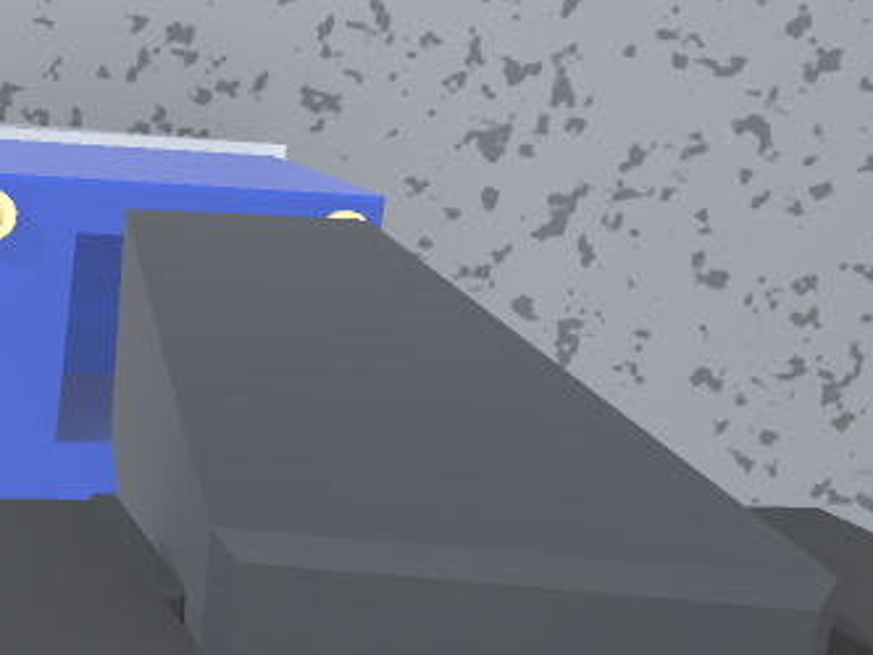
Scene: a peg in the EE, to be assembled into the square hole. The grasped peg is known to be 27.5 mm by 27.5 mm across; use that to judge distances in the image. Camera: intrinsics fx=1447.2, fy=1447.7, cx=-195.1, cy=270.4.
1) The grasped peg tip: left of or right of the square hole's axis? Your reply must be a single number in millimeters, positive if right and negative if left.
0.4
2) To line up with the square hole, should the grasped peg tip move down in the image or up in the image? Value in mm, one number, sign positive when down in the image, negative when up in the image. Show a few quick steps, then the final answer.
Tip at (234, 325), square hole at (172, 345)
Gap along the axis ≈ 24.6 mm
Pushed straight in, it lands at (178, 282)
Its miss has a component of 62.4 px up in the image
Scale that way ≈ 7.09 px/mm
Offset = 62.4 / 7.09 = 8.8 mm
=> 8.8
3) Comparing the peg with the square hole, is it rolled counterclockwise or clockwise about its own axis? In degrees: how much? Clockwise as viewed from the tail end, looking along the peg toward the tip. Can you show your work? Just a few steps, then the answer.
Across its tip, its midline runs from (127, 319) to (343, 331)
Matched to the square hole, that would run from (128, 314) to (343, 336)
So it's rolled about 2° counterclockwise
=> 2° counterclockwise
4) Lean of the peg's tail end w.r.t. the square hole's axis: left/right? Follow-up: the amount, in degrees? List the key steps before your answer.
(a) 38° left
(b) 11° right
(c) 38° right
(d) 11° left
Tip at (234, 325)
50 mm back along its center line: (298, 453)
If it were straight, that would be at (412, 462)
The difference has a component of 110.5 px left
At about 11.44 px/mm, that's 110.5 / 11.44 = 9.7 mm
Its tail end leans asin(9.7 / 50) = 11° that way, so its tip points right
=> d
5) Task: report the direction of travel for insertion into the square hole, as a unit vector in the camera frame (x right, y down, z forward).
[-0.02, -0.20, 0.98]
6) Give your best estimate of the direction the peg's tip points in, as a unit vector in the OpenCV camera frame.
[0.18, -0.19, 0.97]
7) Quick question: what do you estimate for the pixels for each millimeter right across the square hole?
7.2
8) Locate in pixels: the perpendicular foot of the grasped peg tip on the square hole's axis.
(226, 395)
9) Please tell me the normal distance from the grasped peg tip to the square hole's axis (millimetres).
8.8
